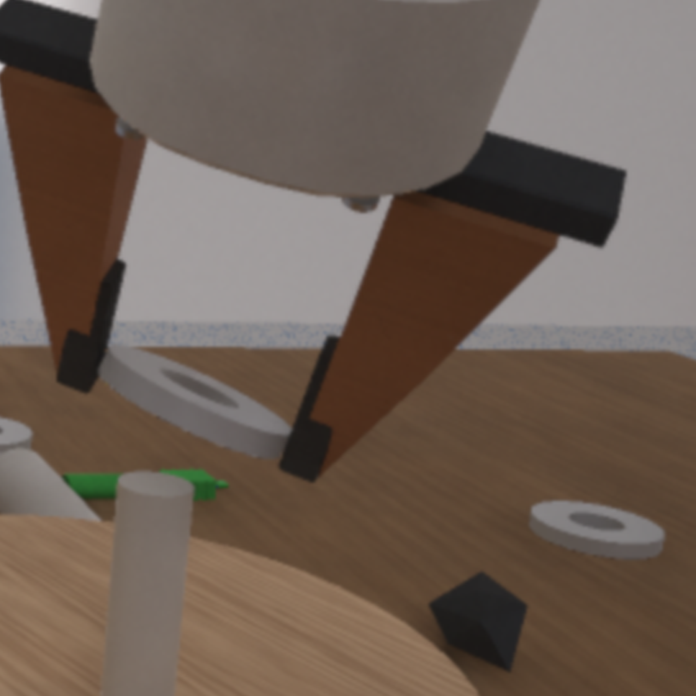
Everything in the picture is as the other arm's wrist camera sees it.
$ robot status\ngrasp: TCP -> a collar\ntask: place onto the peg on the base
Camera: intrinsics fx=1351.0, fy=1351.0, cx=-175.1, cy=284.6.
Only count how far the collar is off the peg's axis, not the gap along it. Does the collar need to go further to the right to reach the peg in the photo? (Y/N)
N
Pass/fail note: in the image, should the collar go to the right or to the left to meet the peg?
To the left
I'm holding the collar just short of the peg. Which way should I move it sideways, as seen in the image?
Left.
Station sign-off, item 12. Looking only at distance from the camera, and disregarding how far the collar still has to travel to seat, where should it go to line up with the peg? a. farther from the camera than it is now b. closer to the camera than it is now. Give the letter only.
b
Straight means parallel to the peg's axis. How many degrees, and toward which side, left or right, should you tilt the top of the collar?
20 degrees, left
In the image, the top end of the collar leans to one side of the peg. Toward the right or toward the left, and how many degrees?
Toward the right, 20°
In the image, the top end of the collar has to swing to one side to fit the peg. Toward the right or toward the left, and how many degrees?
Toward the left, 20°
